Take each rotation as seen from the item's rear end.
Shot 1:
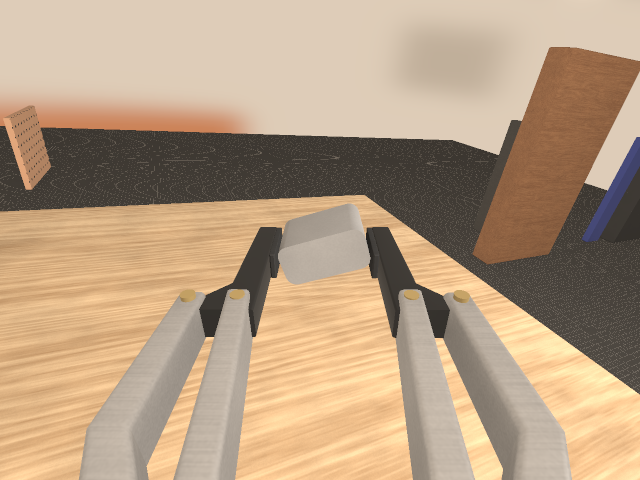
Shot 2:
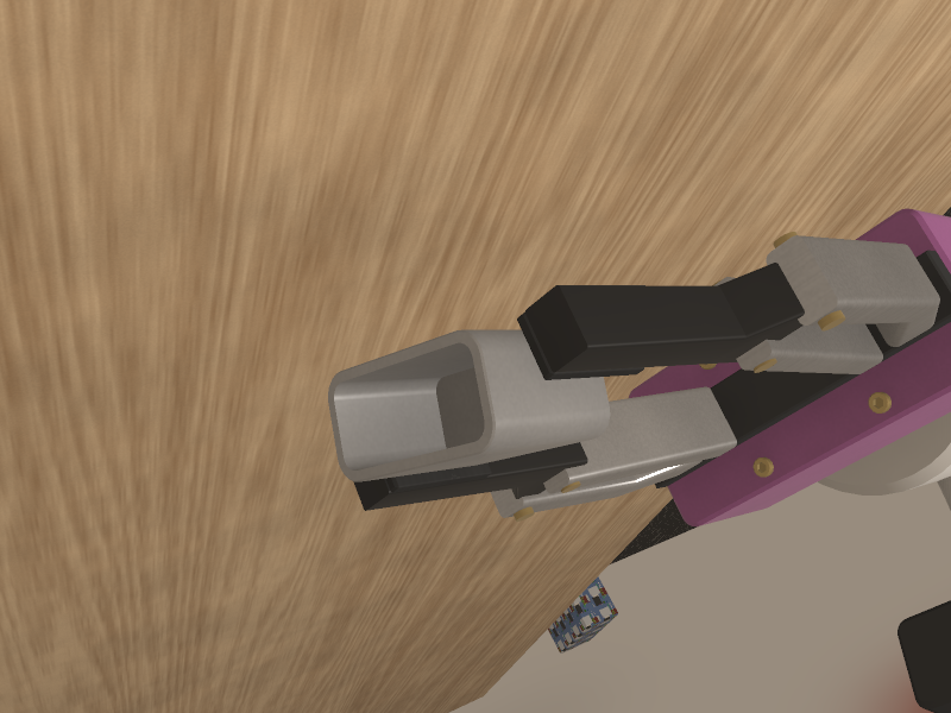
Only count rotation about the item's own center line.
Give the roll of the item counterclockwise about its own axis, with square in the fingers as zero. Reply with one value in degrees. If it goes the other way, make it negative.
16.9
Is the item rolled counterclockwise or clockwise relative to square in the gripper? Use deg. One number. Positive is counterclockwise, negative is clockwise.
16.9
